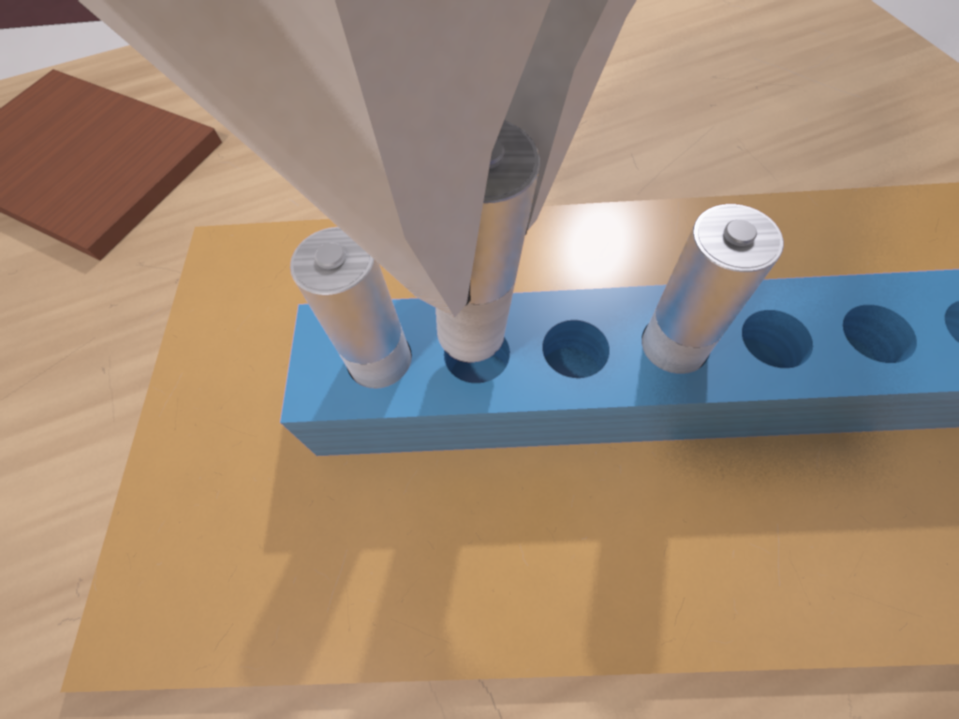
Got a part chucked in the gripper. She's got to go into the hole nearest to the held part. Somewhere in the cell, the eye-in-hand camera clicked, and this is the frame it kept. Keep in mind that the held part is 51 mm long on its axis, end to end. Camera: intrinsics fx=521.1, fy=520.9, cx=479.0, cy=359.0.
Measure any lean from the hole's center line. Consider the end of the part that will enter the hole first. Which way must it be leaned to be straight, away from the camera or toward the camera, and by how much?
Toward the camera, 5°

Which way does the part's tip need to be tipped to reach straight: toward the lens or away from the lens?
Toward the lens, by 5°.

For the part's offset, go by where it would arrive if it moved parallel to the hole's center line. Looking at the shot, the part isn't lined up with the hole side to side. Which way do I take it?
Right

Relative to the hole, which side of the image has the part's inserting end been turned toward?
Left

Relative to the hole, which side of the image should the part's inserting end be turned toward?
Right

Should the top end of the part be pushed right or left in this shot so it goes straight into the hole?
Left.
